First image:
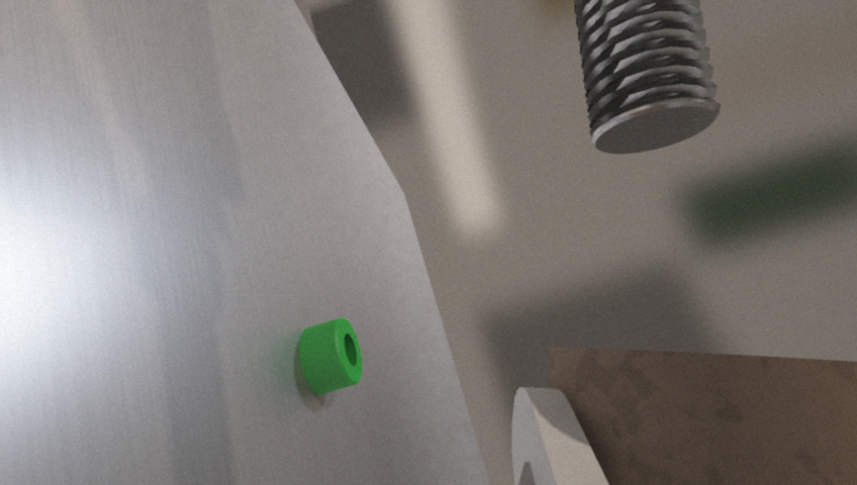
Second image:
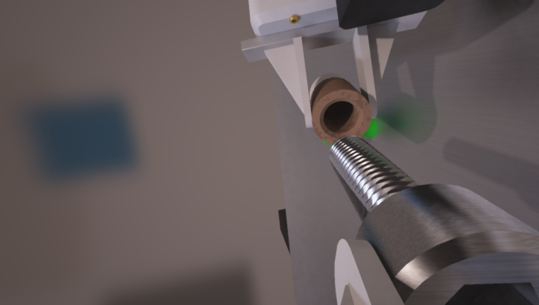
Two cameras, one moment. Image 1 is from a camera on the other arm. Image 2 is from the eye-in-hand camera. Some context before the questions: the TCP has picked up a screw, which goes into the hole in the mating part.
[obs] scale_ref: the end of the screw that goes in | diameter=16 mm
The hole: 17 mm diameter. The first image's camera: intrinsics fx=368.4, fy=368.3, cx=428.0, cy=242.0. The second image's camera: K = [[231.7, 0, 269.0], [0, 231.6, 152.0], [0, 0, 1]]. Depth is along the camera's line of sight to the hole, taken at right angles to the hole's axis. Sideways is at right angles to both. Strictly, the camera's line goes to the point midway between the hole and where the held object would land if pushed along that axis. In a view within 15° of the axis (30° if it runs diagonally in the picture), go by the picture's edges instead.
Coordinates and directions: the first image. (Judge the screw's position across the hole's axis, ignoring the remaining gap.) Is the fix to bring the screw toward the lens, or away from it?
Toward the lens, 4.5 mm.
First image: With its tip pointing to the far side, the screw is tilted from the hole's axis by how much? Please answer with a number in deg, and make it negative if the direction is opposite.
9
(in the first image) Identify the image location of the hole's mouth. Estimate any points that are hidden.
(690, 356)
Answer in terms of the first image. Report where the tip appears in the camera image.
(651, 133)
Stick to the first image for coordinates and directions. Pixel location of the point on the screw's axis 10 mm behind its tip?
(641, 68)
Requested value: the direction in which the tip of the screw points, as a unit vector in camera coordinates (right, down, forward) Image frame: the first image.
[0.05, 0.99, -0.16]
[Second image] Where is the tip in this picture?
(348, 153)
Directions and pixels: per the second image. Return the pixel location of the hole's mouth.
(341, 118)
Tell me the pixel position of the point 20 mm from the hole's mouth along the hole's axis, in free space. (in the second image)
(347, 133)
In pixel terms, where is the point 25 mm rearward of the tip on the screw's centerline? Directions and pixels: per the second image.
(371, 180)
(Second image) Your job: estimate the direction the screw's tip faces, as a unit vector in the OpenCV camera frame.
[0.06, -0.32, 0.95]
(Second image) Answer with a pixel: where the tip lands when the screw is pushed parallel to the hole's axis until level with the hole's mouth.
(338, 127)
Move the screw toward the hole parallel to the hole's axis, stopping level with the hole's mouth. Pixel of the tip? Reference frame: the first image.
(678, 356)
